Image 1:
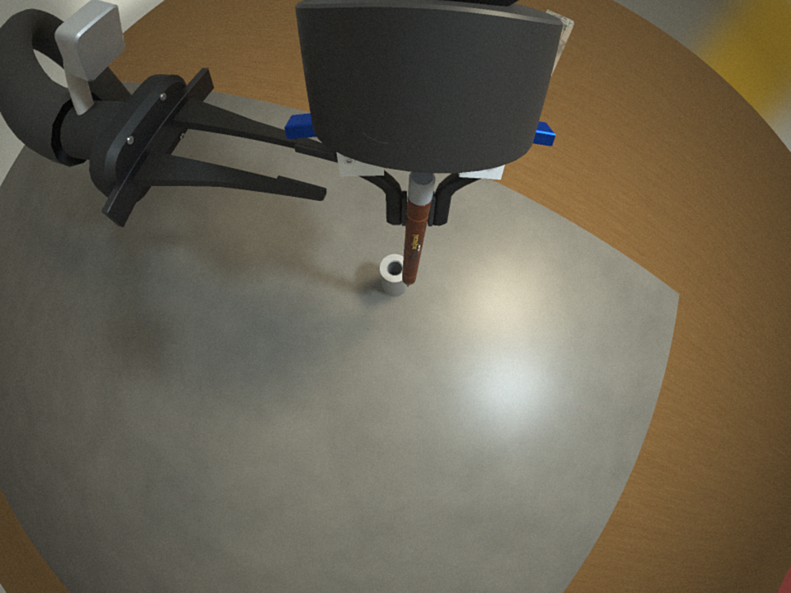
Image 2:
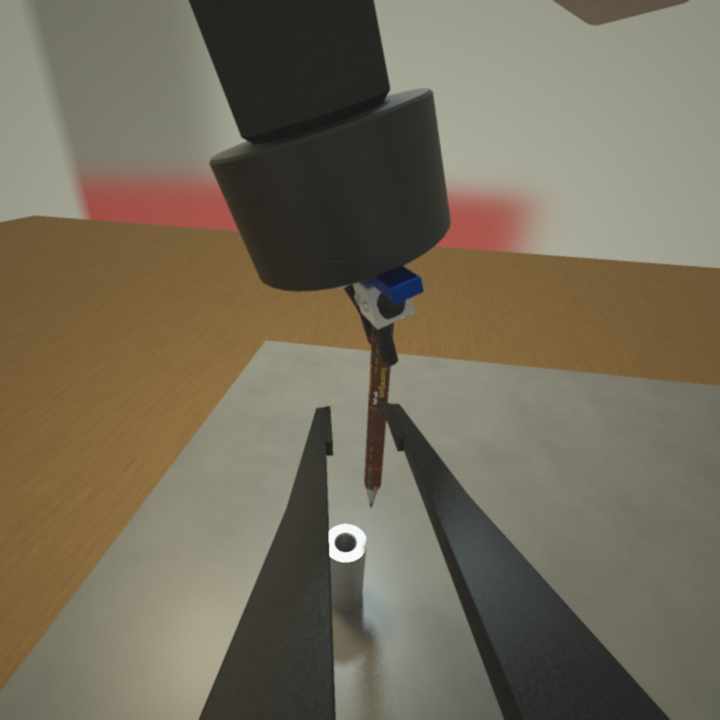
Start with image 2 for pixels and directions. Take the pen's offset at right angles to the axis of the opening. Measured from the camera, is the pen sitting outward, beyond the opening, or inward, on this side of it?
Outward
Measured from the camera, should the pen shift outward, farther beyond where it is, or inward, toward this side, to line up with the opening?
Inward
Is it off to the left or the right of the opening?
right
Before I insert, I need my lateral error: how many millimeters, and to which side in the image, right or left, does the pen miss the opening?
13.6 mm, right
